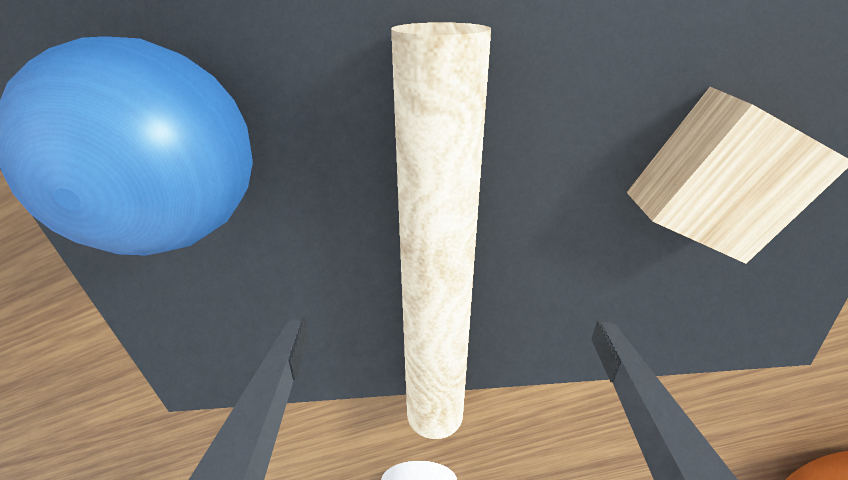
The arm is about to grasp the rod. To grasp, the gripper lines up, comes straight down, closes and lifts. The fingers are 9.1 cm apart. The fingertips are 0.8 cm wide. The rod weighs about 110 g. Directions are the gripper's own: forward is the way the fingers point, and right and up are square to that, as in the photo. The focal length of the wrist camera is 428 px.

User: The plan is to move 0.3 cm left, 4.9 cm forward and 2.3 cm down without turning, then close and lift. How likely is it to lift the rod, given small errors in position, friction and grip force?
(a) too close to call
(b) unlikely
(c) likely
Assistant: a

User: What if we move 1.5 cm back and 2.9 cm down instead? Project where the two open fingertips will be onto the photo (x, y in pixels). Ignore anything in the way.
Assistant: (309, 425) and (588, 427)

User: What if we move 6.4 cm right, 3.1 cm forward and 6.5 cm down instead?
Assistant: (481, 383) and (677, 385)

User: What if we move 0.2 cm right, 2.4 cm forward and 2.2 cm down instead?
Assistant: (333, 324) and (564, 327)

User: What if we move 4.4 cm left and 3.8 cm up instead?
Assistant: (125, 221) and (464, 225)
